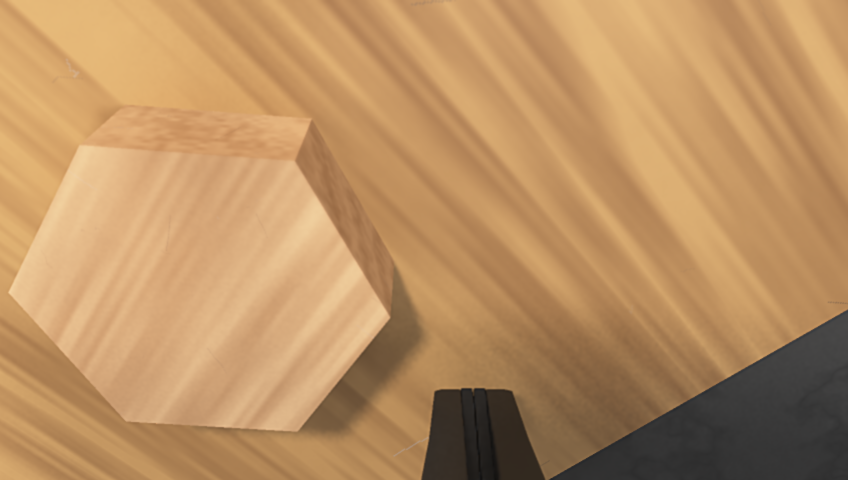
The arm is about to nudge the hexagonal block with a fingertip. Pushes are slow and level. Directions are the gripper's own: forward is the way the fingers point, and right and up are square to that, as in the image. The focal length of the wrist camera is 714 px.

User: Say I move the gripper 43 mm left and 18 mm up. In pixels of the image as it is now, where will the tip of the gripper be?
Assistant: (255, 329)

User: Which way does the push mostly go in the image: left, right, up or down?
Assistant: left

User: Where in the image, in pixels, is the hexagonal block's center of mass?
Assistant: (215, 275)

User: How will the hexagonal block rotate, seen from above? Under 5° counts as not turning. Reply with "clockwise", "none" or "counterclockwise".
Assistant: clockwise
